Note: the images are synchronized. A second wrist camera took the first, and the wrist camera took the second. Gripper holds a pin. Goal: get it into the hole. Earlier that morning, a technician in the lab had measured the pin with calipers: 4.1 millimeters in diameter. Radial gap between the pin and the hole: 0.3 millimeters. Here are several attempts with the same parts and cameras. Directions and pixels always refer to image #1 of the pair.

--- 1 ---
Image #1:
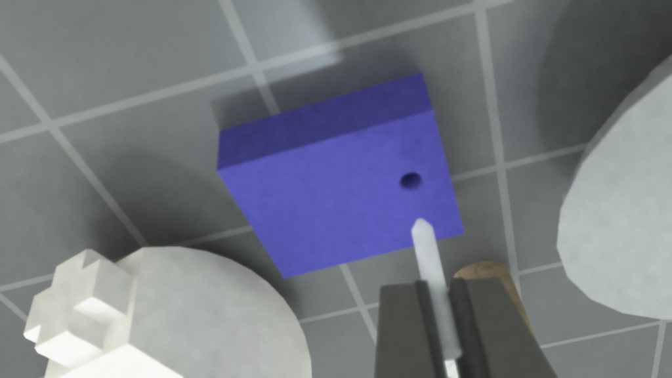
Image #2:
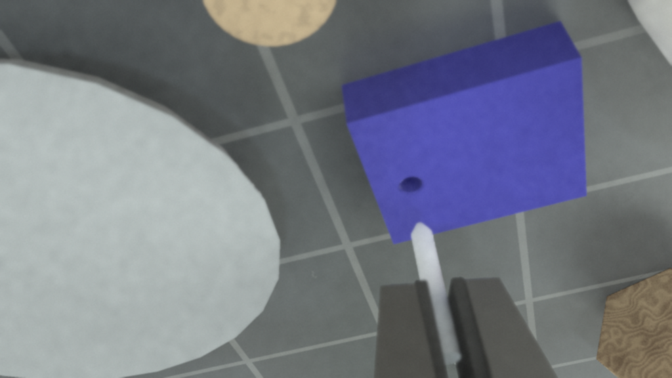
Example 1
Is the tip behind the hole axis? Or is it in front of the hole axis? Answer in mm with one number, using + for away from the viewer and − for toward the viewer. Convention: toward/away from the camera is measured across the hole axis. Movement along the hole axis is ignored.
0.0
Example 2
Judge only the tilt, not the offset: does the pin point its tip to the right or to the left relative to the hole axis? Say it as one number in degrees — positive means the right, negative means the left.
0
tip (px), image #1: (420, 220)
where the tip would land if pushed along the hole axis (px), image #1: (411, 181)

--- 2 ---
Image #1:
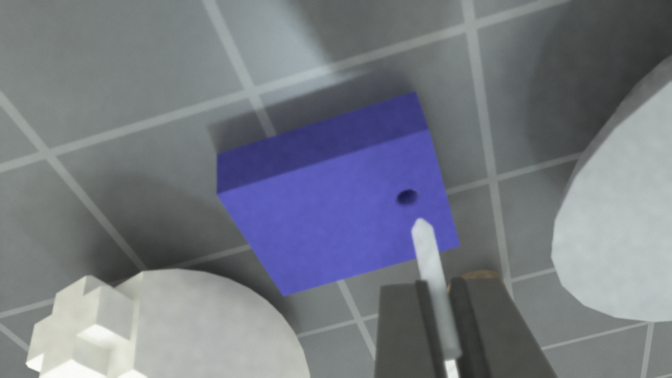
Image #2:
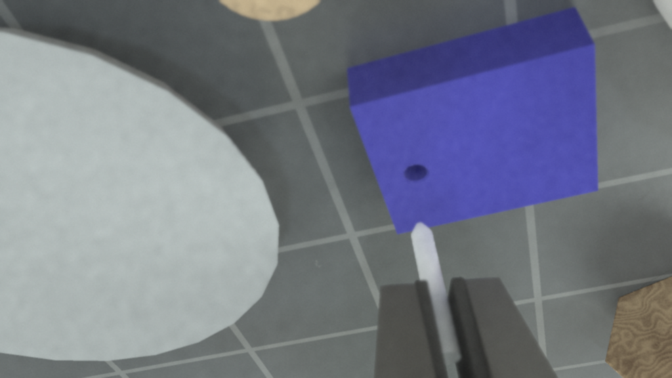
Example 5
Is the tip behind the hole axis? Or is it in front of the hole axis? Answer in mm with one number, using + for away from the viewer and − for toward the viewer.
-4.0
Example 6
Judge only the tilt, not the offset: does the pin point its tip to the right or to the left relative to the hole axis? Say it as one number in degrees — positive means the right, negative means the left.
3
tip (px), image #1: (420, 220)
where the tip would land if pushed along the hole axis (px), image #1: (409, 184)

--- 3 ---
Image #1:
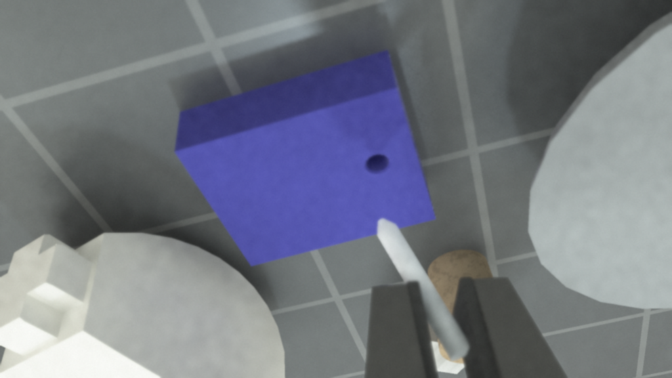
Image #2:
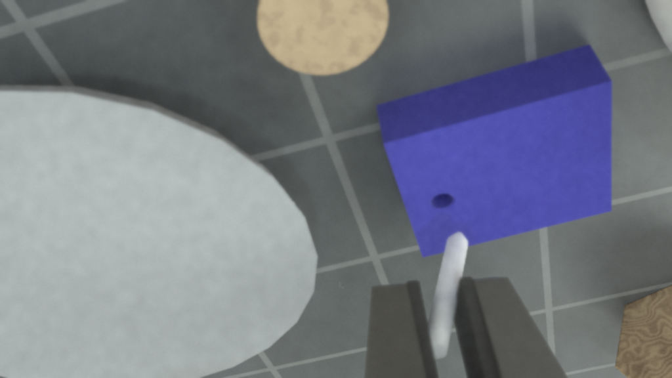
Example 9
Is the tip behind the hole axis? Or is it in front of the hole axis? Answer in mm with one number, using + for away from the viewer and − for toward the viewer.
3.3
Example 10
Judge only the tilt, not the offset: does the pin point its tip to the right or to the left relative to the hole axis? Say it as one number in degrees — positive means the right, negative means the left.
-19
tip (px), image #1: (381, 220)
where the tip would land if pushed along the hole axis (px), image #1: (373, 176)

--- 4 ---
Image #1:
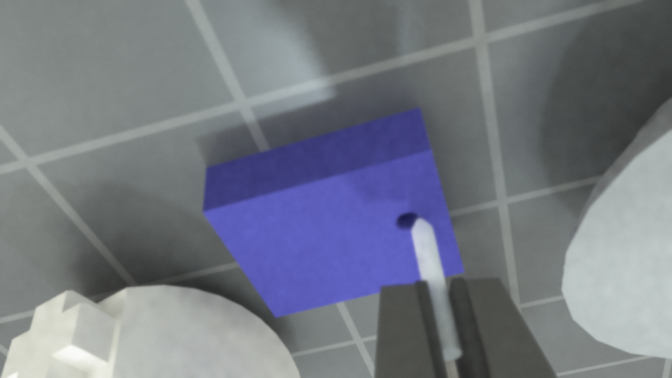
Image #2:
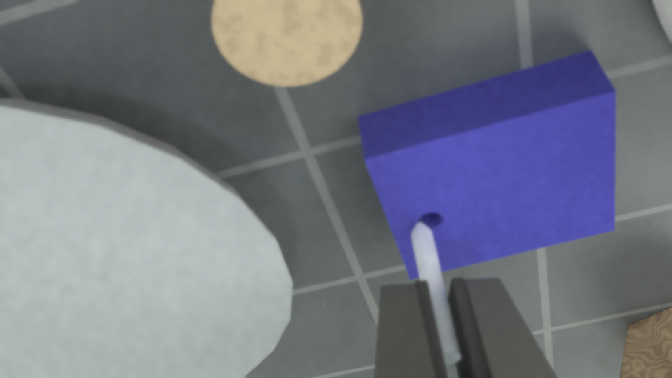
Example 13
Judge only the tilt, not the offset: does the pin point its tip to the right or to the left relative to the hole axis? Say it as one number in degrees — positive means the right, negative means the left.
0
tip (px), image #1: (420, 220)
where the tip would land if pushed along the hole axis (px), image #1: (419, 219)
